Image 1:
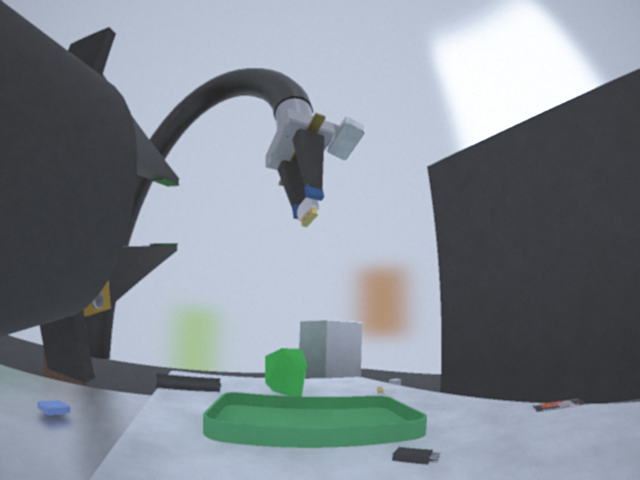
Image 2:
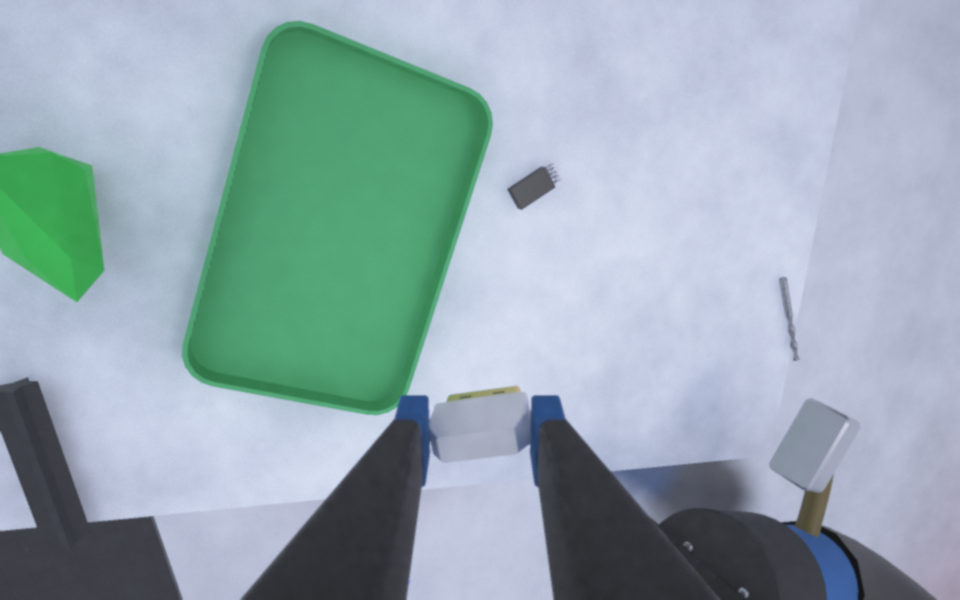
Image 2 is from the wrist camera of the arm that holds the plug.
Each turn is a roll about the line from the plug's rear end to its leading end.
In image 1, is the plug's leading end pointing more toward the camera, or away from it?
toward

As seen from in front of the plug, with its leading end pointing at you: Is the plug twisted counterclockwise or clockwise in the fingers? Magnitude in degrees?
clockwise, 10°

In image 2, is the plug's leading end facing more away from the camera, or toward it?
away

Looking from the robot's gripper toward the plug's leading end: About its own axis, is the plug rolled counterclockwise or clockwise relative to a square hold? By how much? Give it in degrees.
counterclockwise, 10°
